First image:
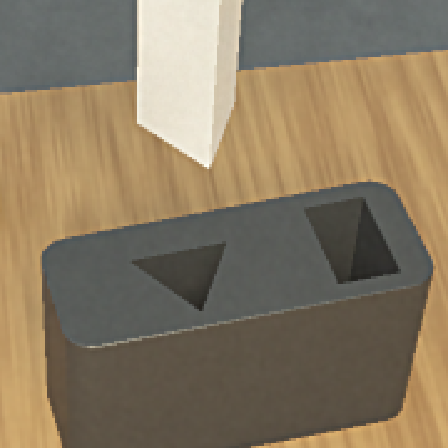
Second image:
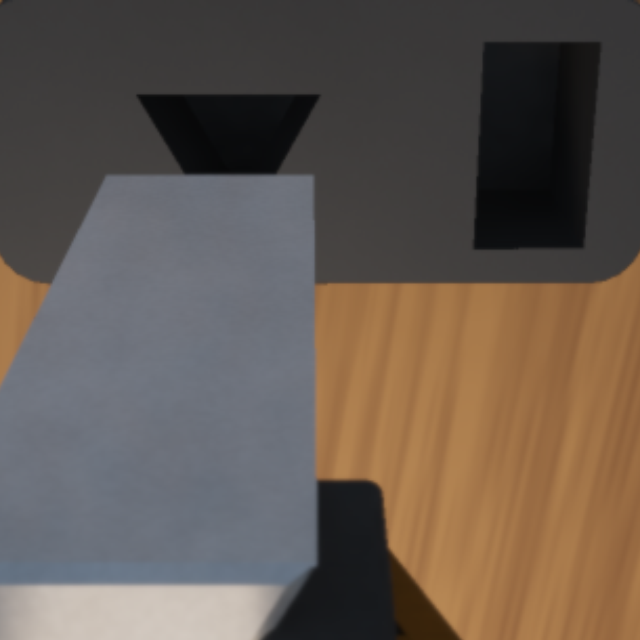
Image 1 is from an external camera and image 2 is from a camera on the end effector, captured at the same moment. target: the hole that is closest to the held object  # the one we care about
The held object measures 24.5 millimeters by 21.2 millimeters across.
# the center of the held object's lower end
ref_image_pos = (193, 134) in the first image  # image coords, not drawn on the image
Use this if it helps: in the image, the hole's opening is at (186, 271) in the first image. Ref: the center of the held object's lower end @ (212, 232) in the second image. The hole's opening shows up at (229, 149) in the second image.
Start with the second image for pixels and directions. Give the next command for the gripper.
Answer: It's lined up and straight, so push it straight in.
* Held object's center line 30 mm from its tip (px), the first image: (198, 29)
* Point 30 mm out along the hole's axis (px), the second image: (219, 199)
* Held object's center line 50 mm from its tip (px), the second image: (181, 378)
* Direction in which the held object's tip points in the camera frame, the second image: [0.00, -0.46, 0.89]
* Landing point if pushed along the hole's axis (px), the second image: (229, 149)
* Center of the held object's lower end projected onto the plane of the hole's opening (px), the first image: (185, 271)
